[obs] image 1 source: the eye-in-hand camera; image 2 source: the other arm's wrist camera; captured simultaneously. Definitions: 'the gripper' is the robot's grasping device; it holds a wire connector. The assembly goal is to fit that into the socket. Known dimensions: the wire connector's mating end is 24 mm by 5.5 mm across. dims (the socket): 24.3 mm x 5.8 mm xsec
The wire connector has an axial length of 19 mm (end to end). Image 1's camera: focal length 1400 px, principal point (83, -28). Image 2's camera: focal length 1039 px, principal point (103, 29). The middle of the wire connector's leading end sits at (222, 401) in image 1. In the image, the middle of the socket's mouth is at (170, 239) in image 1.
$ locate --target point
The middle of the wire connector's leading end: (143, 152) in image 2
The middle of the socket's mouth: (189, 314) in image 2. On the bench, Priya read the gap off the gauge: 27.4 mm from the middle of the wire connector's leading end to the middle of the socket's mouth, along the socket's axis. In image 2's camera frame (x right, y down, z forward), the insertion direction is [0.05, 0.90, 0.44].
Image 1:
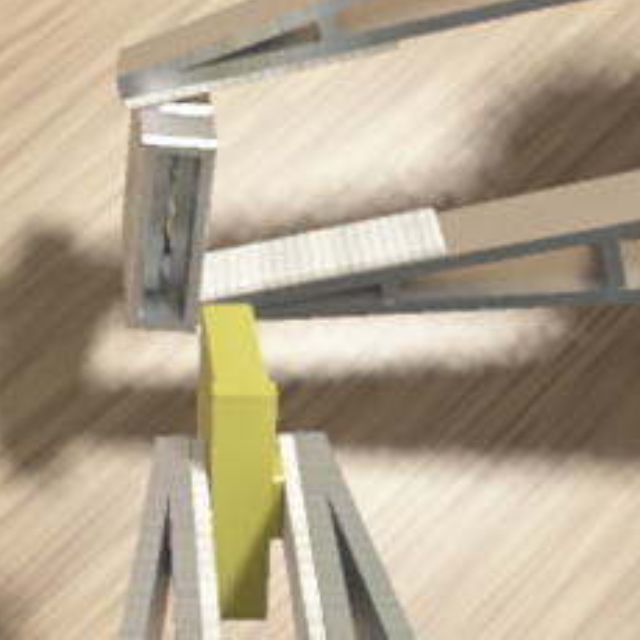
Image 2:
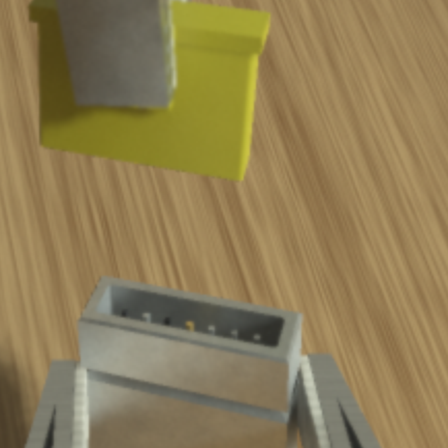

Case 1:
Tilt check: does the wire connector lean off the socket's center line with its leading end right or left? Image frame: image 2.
left
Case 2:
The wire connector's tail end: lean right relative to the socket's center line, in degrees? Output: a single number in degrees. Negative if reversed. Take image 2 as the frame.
4
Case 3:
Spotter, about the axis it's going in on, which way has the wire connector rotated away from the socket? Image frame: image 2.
Counterclockwise
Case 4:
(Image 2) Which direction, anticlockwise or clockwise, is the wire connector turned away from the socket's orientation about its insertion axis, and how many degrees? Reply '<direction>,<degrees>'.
anticlockwise,4
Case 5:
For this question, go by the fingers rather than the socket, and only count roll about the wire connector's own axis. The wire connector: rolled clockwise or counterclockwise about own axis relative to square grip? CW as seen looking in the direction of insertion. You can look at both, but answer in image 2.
clockwise
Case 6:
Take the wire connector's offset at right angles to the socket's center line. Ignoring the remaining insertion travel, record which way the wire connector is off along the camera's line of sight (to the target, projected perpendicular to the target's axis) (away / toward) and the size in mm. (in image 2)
Toward, 3.5 mm
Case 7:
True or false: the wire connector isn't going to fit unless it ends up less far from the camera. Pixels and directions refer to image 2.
False
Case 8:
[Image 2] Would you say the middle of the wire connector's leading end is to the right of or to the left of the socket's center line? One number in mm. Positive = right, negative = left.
-5.0
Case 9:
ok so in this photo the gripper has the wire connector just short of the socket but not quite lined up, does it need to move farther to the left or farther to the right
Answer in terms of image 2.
farther to the right
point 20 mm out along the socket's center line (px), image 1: (178, 330)
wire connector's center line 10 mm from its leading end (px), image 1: (232, 456)
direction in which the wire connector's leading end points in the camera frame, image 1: [0.00, -0.27, 0.96]
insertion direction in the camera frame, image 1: [0.01, -0.34, 0.94]
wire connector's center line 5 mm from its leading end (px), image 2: (145, 116)
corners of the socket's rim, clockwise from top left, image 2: (109, 283), (285, 317), (277, 348), (94, 311)
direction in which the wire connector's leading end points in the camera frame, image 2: [-0.01, 0.88, 0.47]
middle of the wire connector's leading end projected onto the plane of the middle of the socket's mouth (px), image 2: (151, 334)
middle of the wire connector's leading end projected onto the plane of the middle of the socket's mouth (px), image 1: (205, 267)
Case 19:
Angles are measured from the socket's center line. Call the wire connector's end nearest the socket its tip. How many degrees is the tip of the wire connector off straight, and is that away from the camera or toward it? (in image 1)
4°, away from the camera
